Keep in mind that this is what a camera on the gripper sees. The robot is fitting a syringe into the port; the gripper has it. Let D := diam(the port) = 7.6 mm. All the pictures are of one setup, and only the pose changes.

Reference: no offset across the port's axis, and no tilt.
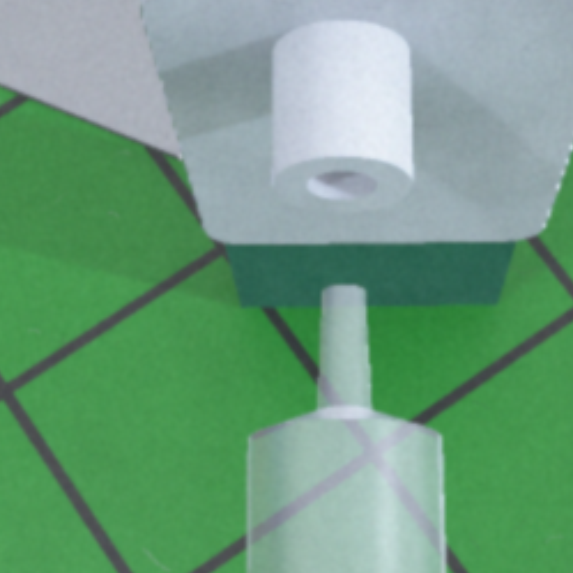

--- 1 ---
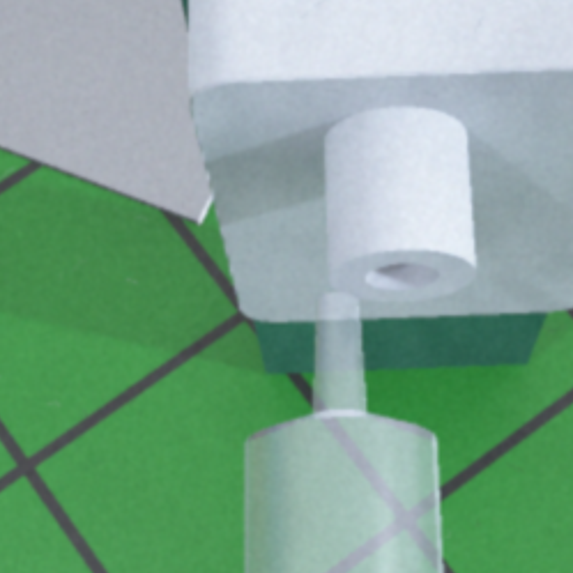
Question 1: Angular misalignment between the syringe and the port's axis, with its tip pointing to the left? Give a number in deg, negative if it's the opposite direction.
-1
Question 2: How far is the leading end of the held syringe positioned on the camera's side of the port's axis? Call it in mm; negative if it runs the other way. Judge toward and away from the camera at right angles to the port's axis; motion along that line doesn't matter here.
-5.4
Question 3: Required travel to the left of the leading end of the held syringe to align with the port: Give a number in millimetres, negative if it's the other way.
-6.9
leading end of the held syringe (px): (337, 300)
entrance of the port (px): (402, 277)
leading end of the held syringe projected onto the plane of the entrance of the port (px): (337, 298)
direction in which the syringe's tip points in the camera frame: [-0.03, -0.95, 0.32]

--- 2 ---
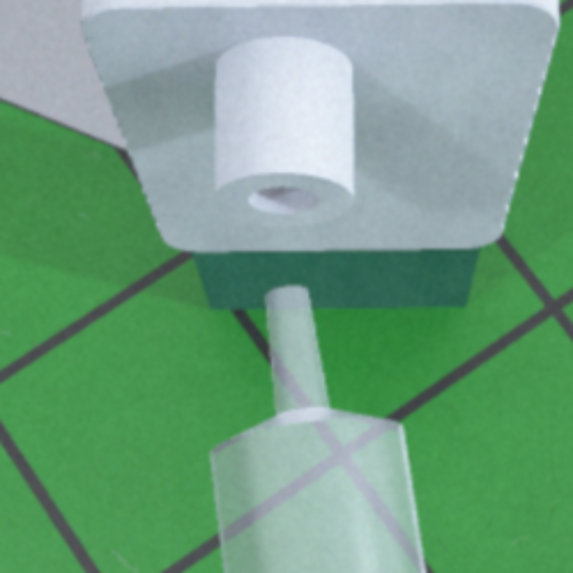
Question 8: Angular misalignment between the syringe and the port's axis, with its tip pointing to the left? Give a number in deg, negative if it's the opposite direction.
8
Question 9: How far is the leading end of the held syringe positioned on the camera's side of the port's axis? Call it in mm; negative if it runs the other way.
2.3
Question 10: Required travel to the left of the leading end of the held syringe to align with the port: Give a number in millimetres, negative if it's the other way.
0.3
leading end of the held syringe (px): (286, 293)
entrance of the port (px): (284, 200)
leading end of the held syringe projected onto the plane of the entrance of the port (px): (286, 192)
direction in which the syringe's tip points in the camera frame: [-0.14, -0.96, 0.24]

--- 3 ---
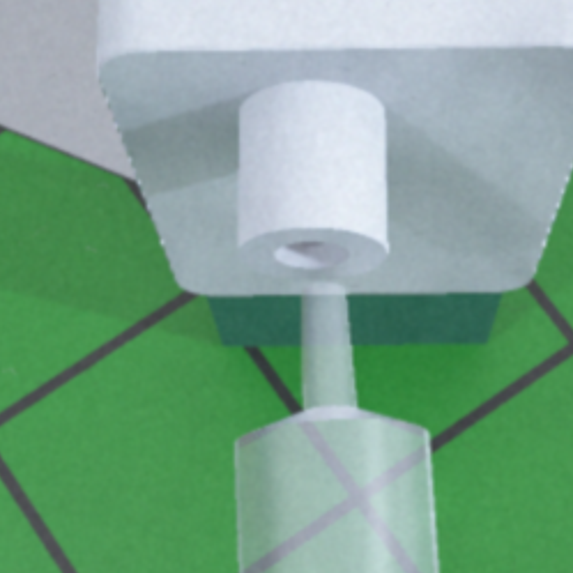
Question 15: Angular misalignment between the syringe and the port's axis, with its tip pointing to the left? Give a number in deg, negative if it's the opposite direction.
3
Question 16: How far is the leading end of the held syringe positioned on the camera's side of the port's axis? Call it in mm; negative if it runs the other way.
-5.3
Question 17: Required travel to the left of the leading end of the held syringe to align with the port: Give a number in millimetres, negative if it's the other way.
1.1
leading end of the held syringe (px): (323, 290)
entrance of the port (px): (312, 254)
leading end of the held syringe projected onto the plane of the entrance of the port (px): (323, 272)
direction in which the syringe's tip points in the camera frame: [-0.06, -0.97, 0.24]

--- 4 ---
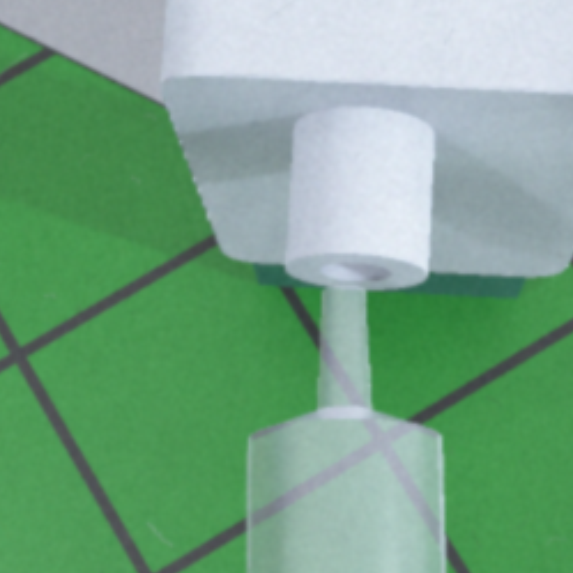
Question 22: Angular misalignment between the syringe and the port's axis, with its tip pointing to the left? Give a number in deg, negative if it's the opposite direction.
4
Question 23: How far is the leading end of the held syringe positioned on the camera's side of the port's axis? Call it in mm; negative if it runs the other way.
0.5
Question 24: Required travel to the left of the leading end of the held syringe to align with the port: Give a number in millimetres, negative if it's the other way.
-1.2
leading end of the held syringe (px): (343, 291)
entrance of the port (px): (356, 272)
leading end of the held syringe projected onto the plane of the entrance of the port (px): (344, 270)
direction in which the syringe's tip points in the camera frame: [-0.01, -0.97, 0.26]

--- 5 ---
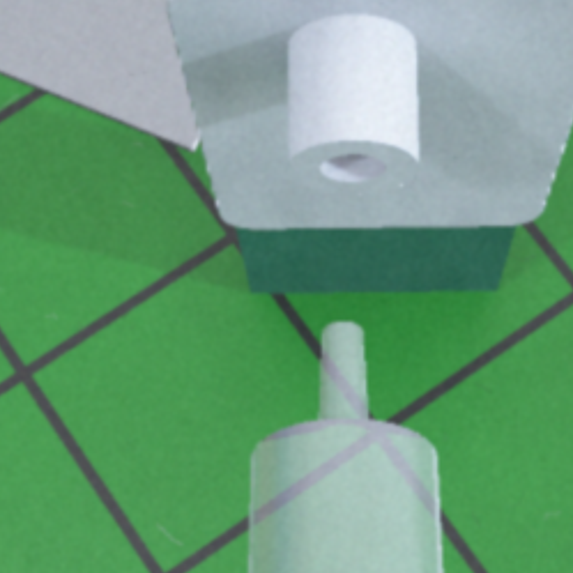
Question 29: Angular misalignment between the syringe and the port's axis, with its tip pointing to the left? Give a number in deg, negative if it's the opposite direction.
0
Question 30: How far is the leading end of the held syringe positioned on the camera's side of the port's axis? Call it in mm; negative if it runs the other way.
-0.4
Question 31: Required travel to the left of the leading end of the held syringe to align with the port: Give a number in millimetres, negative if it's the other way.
-1.4
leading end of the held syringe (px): (342, 332)
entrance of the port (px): (353, 168)
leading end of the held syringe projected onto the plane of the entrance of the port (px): (340, 169)
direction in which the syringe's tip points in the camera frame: [-0.01, -0.88, 0.48]
